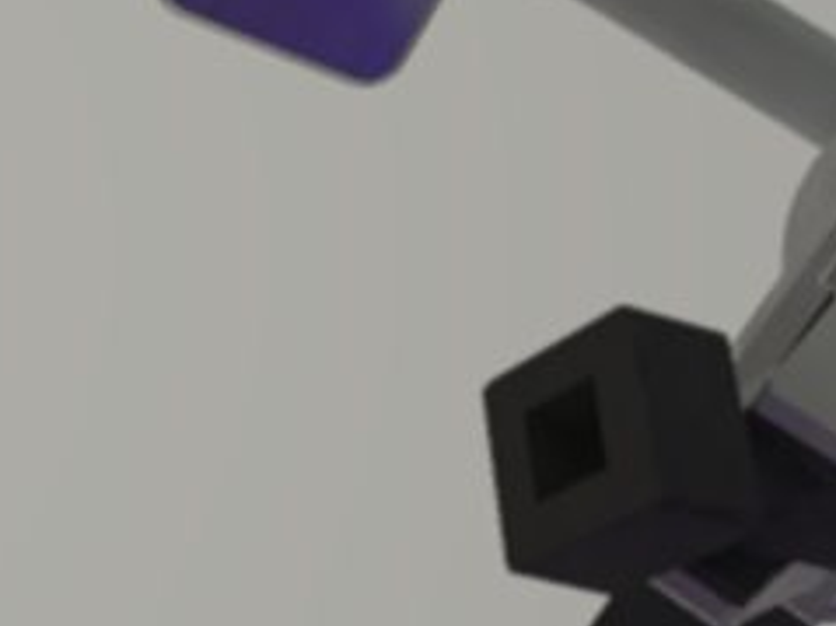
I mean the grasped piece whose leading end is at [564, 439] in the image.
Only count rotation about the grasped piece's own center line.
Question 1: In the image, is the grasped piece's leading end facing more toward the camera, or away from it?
toward

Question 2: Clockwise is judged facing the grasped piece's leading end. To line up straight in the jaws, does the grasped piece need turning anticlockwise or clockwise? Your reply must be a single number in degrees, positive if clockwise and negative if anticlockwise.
-30

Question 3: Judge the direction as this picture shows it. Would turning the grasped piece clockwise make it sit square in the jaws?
no
